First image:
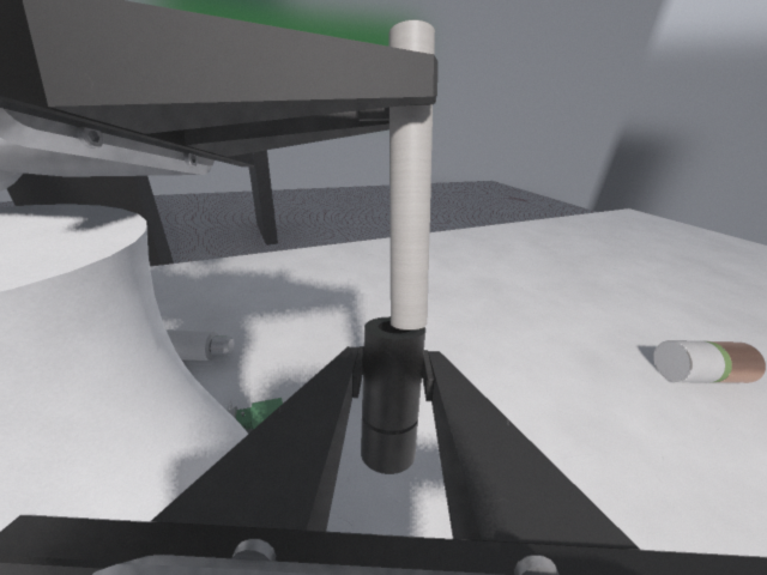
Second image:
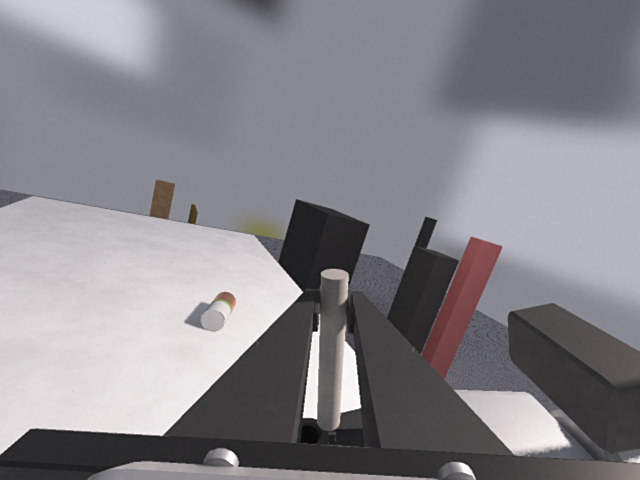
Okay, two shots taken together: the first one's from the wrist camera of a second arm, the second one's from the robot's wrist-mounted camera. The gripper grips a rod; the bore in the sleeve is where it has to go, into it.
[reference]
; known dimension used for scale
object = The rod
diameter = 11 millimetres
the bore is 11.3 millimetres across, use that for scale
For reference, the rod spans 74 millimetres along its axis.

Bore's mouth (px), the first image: (395, 326)
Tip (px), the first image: (408, 322)
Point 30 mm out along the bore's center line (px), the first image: (400, 236)
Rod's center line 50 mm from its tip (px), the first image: (410, 141)
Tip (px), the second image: (328, 419)
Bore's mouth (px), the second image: (306, 436)
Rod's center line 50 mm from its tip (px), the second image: (332, 327)
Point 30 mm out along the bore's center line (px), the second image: (308, 380)
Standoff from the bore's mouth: 5.4 mm
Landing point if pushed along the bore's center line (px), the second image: (327, 429)
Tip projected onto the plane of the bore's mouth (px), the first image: (407, 339)

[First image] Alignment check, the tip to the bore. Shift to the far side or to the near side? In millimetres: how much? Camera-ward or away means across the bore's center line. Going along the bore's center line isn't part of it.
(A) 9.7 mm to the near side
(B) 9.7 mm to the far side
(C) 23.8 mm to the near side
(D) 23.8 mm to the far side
B

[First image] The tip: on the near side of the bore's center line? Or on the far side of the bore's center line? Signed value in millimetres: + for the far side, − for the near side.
-9.7

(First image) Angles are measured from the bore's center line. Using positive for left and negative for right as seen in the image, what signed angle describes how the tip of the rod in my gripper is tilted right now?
-3°

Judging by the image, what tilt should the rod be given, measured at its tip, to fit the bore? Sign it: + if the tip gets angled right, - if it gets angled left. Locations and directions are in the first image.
-3°
